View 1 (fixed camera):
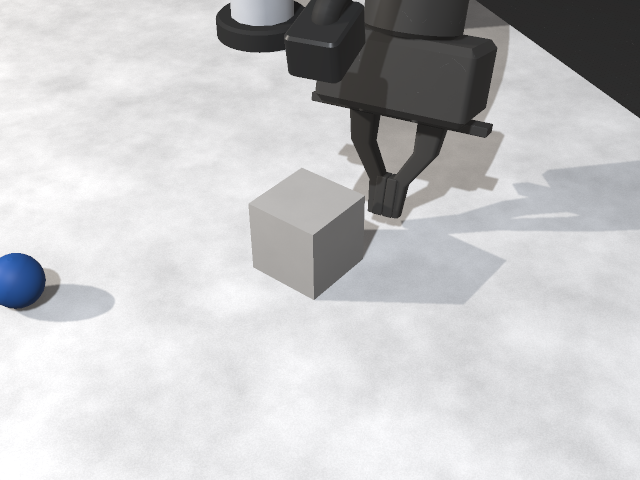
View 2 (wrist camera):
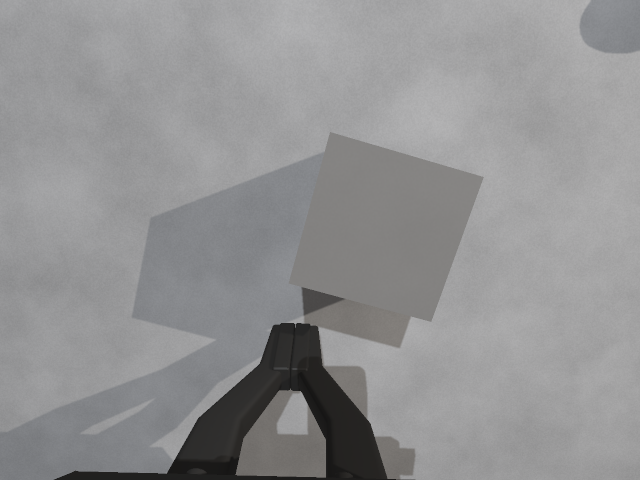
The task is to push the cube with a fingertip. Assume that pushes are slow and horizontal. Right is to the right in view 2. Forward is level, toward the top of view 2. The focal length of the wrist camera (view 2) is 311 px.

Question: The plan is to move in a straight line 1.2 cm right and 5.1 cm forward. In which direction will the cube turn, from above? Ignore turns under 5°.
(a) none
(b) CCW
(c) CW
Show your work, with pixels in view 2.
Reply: The push goes from [295, 333] to [321, 224].
In view 2, it goes mostly up.
The center of mass is at [370, 222]. Projected to the push's height, it's at [366, 219].
The push's line passes left of the center of mass.
Pushing up, left of the center of mass, turns it clockwise.
Answer: c
